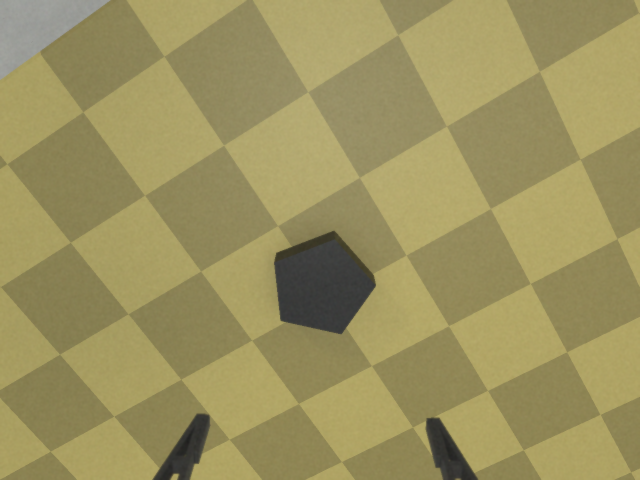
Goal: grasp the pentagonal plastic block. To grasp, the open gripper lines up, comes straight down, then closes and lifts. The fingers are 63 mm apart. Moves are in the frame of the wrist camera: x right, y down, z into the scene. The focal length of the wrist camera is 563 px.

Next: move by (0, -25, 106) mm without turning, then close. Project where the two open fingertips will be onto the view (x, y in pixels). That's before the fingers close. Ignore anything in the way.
(252, 296) and (383, 298)

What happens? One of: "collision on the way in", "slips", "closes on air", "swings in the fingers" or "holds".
holds

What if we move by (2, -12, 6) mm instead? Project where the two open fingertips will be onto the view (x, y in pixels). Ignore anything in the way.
(219, 374) and (427, 377)
